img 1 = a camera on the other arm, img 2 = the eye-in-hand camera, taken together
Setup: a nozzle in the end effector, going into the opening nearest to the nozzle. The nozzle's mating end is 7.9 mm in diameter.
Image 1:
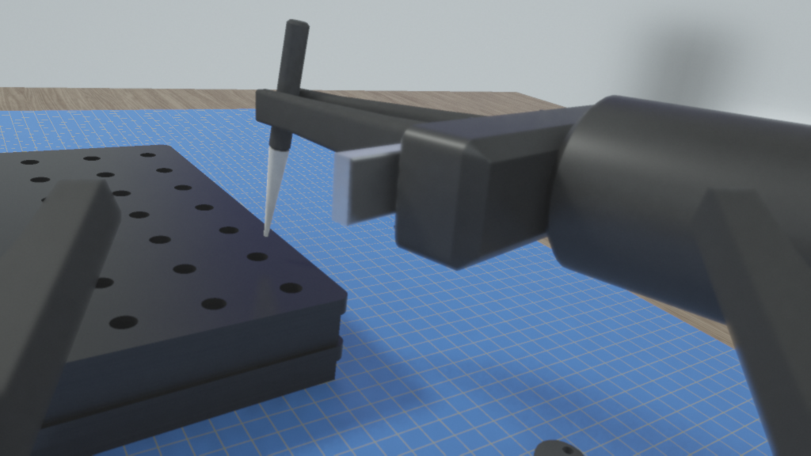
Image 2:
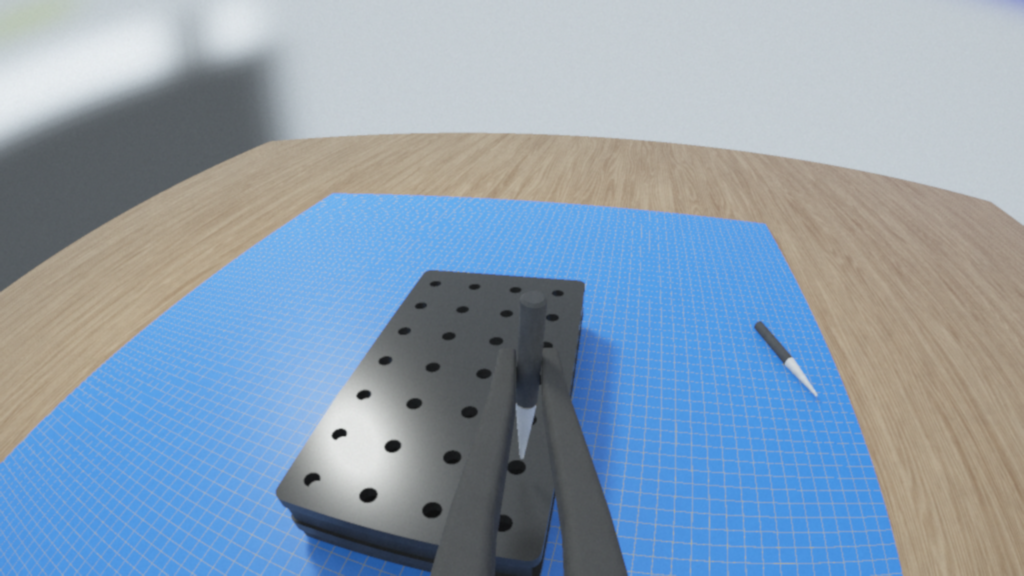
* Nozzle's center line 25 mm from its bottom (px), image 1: (274, 178)
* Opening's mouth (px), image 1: (257, 256)
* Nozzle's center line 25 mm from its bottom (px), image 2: (524, 422)
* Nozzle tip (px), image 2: (521, 457)
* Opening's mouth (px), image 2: (516, 467)
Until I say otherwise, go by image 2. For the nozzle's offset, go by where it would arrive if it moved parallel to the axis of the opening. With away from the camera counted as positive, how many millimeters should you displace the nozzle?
1.8 mm
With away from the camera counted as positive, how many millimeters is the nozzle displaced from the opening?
-1.8 mm
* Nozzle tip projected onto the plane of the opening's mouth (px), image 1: (265, 256)
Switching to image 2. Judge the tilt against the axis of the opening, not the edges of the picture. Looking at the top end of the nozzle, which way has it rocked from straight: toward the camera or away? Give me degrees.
Toward the camera, 5°
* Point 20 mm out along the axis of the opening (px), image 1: (259, 211)
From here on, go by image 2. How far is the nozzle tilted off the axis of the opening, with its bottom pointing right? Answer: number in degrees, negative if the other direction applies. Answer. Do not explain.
-3
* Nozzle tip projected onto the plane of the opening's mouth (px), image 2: (522, 470)
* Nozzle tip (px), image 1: (266, 235)
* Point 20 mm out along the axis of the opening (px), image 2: (515, 438)
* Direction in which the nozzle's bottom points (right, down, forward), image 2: [-0.03, 0.81, 0.58]
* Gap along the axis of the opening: 0.95 cm
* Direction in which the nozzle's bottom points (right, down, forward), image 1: [-0.22, 0.90, 0.37]
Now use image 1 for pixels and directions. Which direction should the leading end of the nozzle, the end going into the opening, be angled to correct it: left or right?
right
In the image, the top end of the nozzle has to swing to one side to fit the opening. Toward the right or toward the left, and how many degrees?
Toward the left, 5°
